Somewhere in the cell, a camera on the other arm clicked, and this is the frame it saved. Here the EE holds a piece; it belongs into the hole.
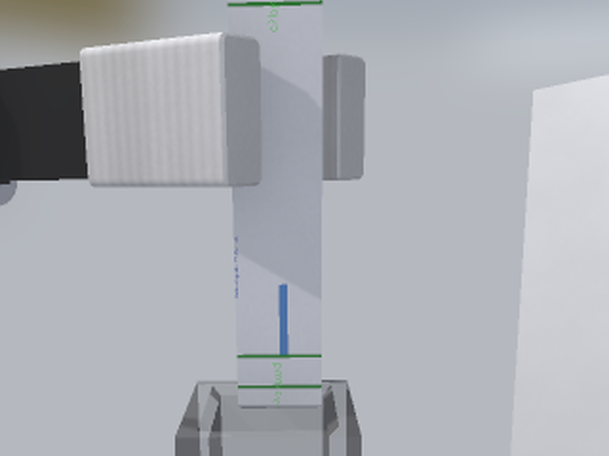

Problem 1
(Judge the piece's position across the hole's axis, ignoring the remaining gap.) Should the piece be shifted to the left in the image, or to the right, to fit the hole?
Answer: It should be shifted to the left.
